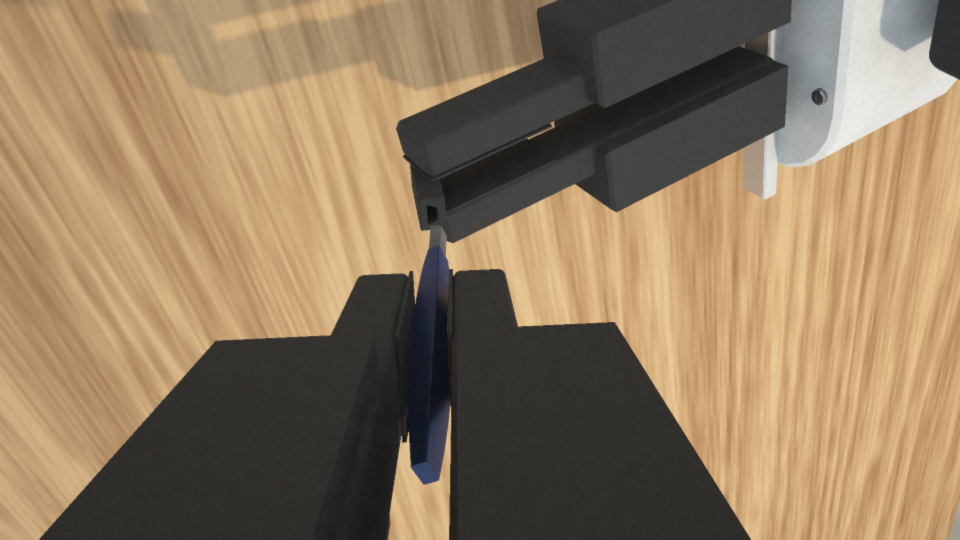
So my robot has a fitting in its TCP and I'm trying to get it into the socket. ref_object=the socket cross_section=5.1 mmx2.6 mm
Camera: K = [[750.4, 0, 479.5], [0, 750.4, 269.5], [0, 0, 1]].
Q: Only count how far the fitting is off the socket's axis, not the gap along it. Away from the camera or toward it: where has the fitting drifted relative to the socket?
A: Toward it

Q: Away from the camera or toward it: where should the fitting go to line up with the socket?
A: Away from it

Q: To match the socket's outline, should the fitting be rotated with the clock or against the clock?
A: with

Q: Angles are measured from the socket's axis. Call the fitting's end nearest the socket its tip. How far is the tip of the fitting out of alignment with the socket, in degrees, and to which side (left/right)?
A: 9 degrees, right

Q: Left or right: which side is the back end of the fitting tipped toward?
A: Left
